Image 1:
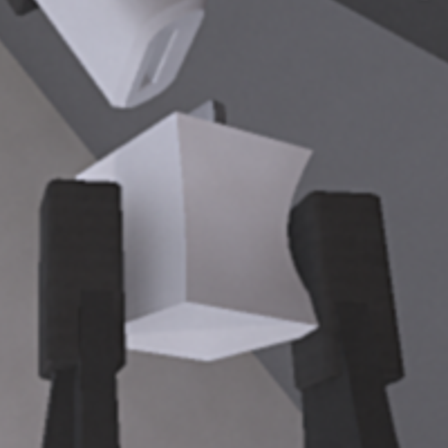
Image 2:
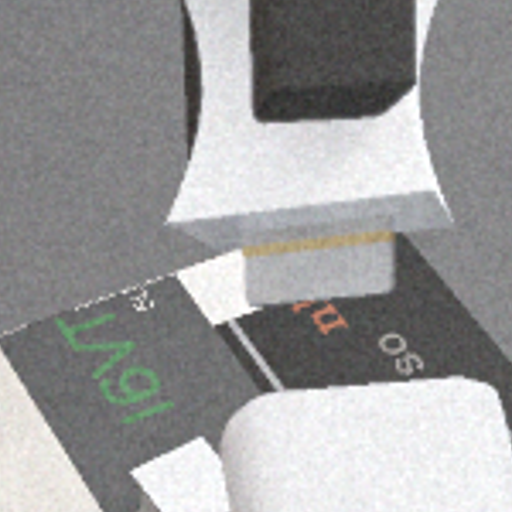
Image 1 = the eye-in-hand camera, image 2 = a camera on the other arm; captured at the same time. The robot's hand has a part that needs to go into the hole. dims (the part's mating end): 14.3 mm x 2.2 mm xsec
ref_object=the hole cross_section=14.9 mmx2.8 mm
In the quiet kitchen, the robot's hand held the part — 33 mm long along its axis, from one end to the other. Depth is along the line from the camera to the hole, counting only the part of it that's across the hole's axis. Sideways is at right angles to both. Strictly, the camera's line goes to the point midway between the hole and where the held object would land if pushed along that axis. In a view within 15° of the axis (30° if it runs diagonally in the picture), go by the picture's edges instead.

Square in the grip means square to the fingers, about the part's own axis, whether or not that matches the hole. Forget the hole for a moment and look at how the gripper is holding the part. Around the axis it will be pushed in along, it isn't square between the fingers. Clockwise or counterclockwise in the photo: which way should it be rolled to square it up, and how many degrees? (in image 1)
counterclockwise, 24 degrees

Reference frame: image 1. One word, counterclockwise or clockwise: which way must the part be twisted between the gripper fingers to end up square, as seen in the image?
counterclockwise

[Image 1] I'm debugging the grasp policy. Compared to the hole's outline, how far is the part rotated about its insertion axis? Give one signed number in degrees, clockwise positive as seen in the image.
24°

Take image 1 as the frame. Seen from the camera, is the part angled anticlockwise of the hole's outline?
No

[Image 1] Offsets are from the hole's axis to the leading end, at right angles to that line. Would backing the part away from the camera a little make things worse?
No

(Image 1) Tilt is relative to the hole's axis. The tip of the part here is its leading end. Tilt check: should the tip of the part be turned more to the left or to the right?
left

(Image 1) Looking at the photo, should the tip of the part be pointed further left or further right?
It should be pointed further left.

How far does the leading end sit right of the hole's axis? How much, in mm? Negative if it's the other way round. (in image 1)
-1.7
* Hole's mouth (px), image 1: (156, 62)
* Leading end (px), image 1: (186, 120)
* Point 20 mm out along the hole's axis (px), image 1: (233, 163)
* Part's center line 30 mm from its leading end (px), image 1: (197, 316)
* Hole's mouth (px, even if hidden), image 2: (347, 408)
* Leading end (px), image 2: (318, 300)
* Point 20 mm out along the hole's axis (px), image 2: (312, 246)
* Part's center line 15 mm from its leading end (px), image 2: (315, 140)
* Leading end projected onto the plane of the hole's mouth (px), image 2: (339, 393)
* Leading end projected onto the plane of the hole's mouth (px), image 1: (144, 64)

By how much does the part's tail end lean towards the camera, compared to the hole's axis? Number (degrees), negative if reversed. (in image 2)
30

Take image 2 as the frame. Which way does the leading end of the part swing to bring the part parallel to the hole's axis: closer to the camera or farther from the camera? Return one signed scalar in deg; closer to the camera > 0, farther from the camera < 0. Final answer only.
30
